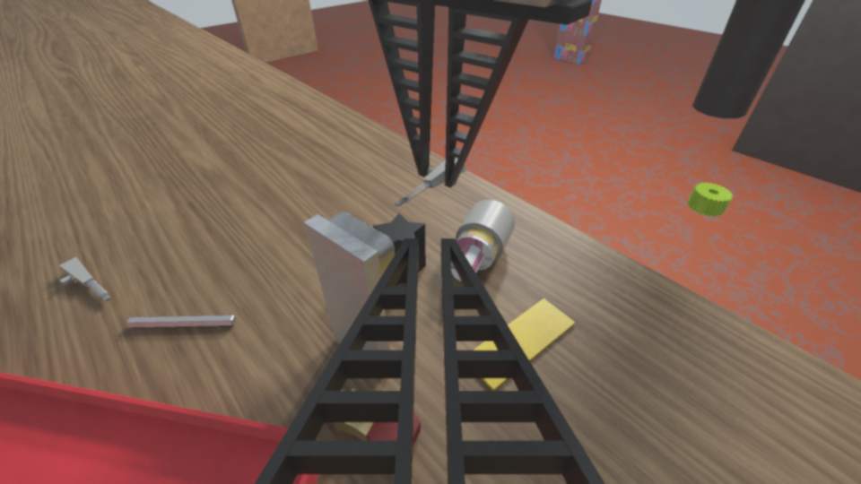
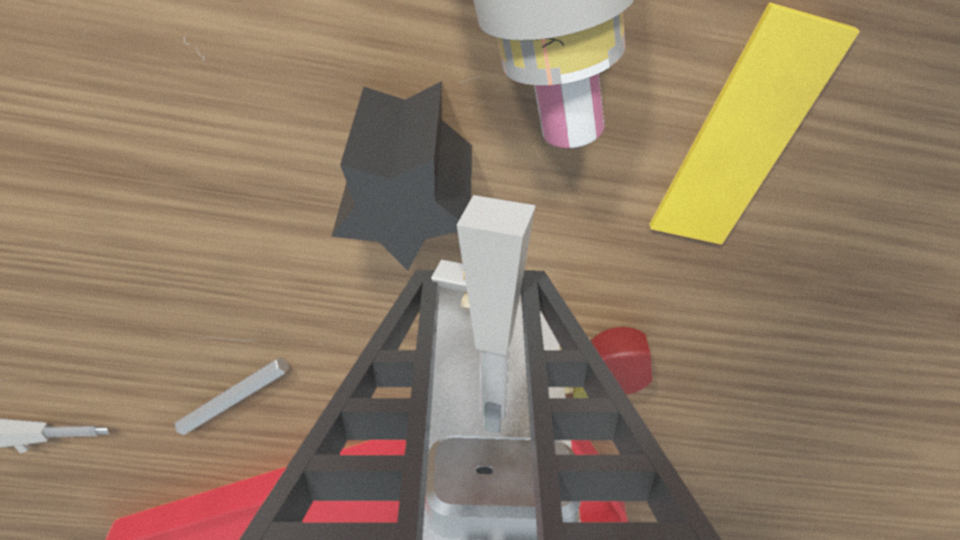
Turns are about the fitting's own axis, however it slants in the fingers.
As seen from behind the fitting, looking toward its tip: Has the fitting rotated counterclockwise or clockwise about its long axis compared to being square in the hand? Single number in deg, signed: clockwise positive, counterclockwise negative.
16.7
